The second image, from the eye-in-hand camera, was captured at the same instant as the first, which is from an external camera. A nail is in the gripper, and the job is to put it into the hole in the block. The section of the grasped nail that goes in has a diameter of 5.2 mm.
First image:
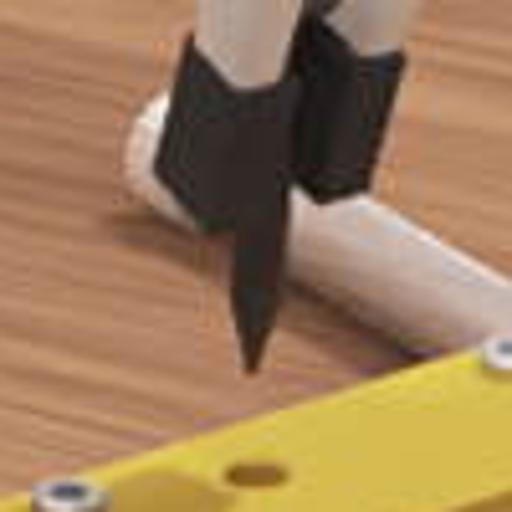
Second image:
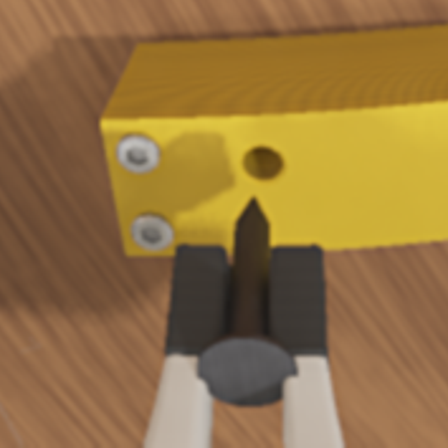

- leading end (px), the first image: (251, 375)
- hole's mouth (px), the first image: (255, 471)
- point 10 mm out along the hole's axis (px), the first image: (257, 375)
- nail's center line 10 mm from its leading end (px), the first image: (258, 278)
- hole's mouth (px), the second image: (262, 165)
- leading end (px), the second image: (253, 197)
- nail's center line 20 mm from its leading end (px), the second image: (250, 276)
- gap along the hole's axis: 10.2 mm
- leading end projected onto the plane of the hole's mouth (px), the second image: (257, 165)
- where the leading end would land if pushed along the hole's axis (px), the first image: (248, 473)
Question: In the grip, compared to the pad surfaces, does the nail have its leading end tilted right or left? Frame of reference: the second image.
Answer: left
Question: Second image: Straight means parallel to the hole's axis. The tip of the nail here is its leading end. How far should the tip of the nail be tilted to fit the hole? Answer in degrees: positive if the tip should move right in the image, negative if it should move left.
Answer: +2°
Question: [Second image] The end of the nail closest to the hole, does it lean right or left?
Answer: It leans left.
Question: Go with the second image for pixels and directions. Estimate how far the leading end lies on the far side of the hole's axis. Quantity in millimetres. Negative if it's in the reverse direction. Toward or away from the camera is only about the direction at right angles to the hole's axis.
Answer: 0.1
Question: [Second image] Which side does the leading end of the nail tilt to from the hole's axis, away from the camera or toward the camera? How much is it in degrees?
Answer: 2° toward
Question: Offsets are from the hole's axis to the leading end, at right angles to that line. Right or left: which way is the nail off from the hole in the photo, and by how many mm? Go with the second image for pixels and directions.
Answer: Left, 0.8 mm
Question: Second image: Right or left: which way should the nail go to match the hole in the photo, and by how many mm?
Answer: Right, 0.8 mm
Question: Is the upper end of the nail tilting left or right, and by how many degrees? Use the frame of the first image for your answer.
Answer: Right, 3 degrees
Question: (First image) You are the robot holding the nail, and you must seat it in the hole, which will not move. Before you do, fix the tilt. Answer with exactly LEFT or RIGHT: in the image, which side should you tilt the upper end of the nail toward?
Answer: LEFT
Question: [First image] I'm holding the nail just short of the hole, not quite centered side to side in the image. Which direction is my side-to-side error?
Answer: Leftward.
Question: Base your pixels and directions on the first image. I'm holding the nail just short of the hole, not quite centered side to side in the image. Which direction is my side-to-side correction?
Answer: Rightward.
